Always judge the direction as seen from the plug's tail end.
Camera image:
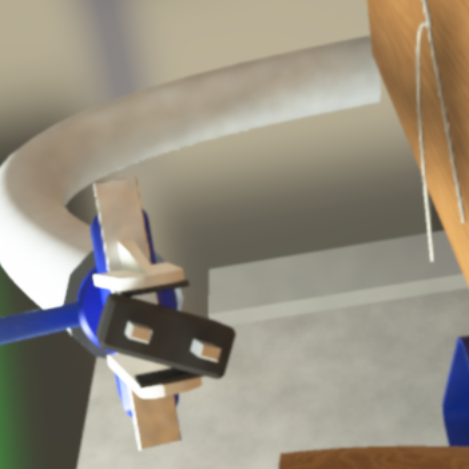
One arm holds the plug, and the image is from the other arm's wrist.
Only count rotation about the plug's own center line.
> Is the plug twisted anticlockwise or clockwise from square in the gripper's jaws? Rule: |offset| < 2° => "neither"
Anticlockwise
